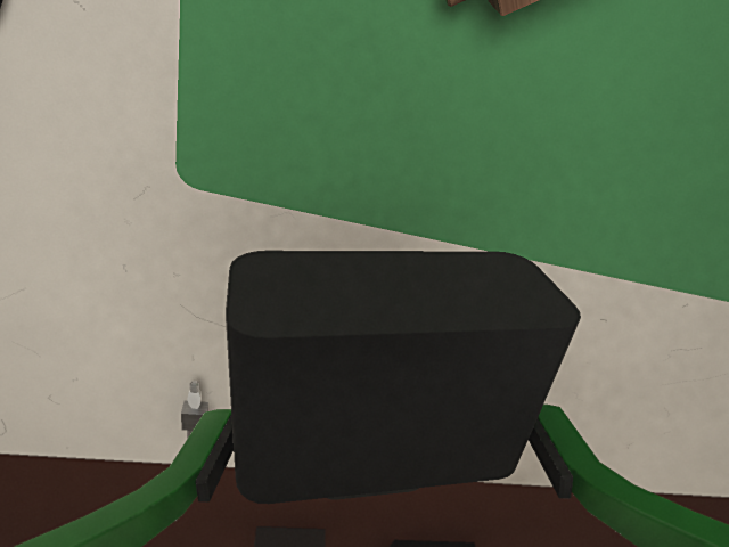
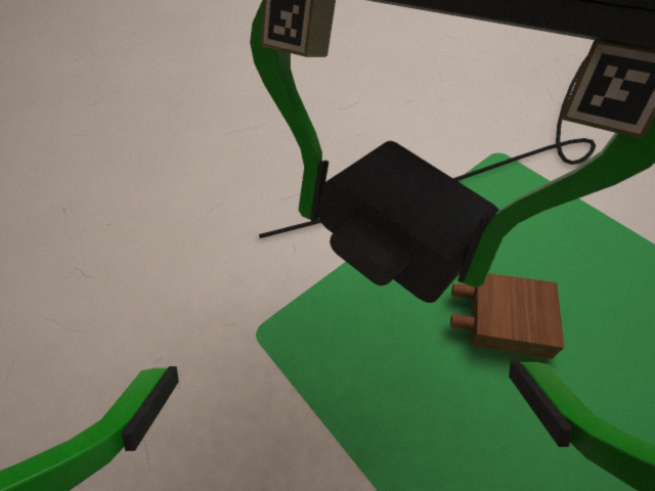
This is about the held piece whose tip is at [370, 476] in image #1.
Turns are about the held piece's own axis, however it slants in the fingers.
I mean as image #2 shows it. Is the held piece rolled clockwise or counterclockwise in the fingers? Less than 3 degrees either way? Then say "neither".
Clockwise
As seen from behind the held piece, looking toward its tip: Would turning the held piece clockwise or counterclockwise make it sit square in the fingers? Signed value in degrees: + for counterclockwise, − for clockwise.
-11
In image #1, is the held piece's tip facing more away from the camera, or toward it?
Away
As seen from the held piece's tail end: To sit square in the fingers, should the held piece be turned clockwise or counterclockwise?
Clockwise
